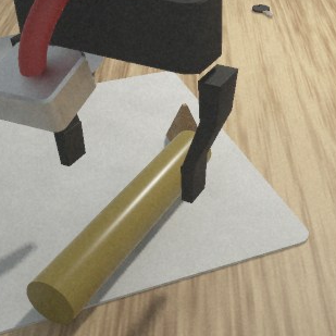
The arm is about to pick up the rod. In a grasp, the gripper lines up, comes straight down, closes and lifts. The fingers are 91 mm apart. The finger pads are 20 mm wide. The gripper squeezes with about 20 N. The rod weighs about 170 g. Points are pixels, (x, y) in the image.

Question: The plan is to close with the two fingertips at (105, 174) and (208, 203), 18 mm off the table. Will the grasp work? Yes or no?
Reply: Yes
